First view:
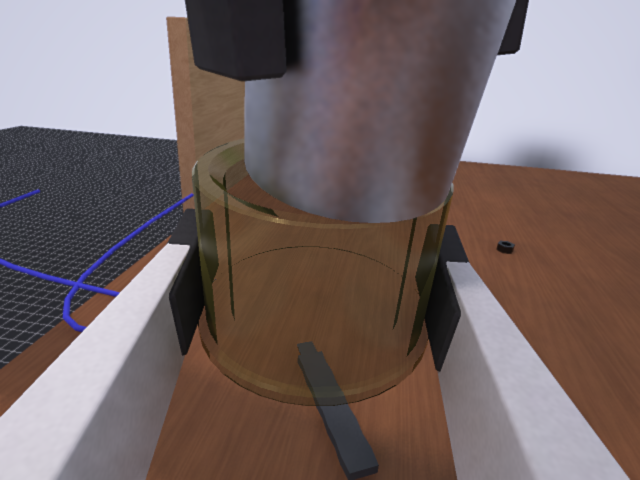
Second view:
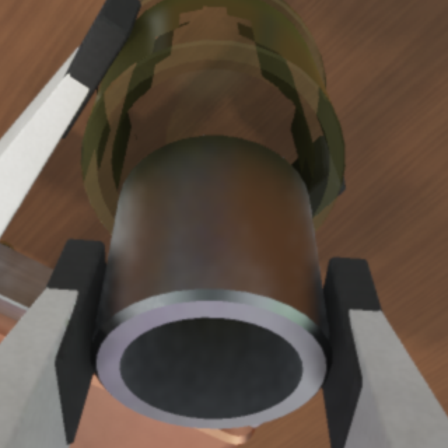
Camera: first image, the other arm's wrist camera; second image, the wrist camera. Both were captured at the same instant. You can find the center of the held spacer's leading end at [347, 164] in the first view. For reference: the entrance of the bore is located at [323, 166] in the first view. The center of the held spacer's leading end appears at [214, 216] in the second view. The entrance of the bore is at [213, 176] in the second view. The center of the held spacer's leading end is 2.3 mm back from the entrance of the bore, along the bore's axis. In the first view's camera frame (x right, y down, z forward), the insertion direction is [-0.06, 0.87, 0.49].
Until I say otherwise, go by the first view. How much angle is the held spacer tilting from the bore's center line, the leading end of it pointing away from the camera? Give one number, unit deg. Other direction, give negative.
7

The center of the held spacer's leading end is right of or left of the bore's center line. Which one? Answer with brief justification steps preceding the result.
Leading end at [347, 164], bore at [323, 166]
Gap along the axis ≈ 2.3 mm
Pushed straight in, it lands at [346, 178]
Its miss has a component of 23.5 px right
Scale that way ≈ 6.45 px/mm
Offset = 23.5 / 6.45 = 3.6 mm
=> Right

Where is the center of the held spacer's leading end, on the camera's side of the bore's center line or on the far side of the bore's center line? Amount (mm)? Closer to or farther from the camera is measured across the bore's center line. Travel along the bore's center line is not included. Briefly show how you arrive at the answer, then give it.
The first view: leading end at [347, 164], bore at [323, 166]
The second view: leading end at [214, 216], bore at [213, 176]
Let g be the gap along the axis, d the offset away from the first view's camera, and s the offset to the right in the first view
s ≈ 3.6 mm
In the first view it looks 0.6 mm out along the axis: 0.94 g + 0.33 d - 0.01 s = 0.6
In the second view it looks 6.2 mm out along the axis: 0.49 g - 0.68 d + 0.55 s = 6.2
Solving: g = 2.3 mm, d = -4.6 mm
=> Camera's side, 4.6 mm

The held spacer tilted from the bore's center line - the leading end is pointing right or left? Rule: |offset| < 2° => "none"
Left
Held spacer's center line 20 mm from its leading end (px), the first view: [373, 12]
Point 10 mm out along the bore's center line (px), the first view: [327, 102]
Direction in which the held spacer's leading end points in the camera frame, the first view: [-0.11, 0.79, 0.60]
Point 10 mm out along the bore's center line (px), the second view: [214, 212]
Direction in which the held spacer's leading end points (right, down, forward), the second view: [0.02, -0.74, 0.67]
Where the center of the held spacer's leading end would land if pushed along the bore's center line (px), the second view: [214, 208]
